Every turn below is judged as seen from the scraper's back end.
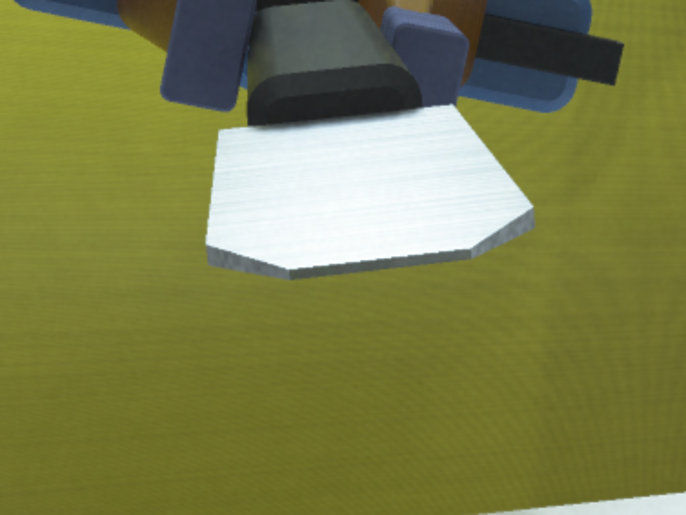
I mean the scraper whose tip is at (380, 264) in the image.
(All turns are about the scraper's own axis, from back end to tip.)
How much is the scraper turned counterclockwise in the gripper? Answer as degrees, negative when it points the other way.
-17
